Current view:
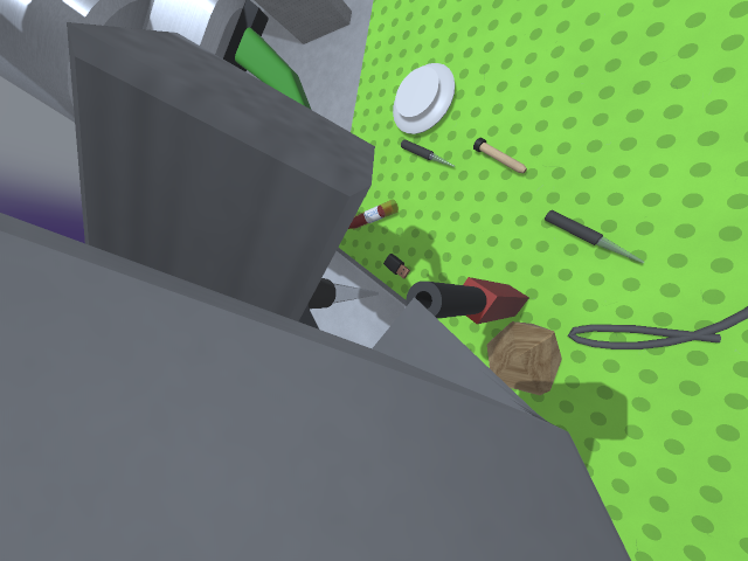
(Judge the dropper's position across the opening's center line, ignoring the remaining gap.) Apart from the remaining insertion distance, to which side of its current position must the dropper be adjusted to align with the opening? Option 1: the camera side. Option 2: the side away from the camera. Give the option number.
1

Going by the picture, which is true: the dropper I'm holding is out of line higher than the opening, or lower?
higher

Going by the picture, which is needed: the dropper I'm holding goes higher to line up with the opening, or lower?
lower

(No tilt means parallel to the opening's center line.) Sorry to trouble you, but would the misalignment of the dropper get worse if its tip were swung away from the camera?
Yes

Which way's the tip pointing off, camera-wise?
Away from the camera.

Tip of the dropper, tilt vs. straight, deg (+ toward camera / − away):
-3°
